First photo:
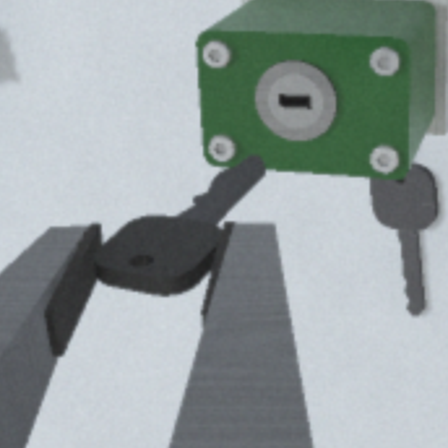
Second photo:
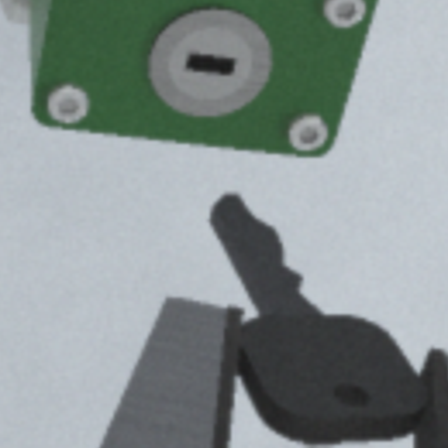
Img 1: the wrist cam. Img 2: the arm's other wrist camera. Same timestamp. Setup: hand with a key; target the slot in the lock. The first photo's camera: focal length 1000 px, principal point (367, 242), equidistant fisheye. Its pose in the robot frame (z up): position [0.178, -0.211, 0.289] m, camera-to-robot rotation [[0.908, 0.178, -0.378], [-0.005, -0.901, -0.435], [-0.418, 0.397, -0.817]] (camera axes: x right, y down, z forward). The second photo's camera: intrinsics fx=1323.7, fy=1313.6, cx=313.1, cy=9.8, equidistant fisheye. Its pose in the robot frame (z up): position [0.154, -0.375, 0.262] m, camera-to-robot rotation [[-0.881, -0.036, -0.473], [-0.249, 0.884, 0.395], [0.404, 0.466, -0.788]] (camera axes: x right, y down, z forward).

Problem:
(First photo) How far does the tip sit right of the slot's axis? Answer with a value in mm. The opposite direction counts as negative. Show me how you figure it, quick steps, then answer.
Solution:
Tip at (255, 160), slot at (295, 101)
Gap along the axis ≈ 38.5 mm
Pushed straight in, it lands at (306, 101)
Its miss has a component of 11.4 px right
Scale that way ≈ 4.19 px/mm
Offset = 11.4 / 4.19 = 2.7 mm
So: 2.7
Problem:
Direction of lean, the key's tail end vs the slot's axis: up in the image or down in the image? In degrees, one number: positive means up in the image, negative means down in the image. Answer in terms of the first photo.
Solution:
-4
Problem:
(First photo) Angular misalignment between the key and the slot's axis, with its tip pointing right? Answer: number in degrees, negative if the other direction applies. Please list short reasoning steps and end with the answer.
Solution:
Tip at (255, 160)
30 mm back along its center line: (181, 232)
If it were straight, that would be at (201, 223)
The difference has a component of 21.3 px left
At about 5.45 px/mm, that's 21.3 / 5.45 = 3.9 mm
Its tail end leans asin(3.9 / 30) = 7° that way, so its tip points right
So: 7
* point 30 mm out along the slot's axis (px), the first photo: (255, 145)
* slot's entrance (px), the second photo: (210, 64)
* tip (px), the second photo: (229, 201)
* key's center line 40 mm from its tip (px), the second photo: (336, 389)
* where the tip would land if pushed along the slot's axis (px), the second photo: (193, 62)
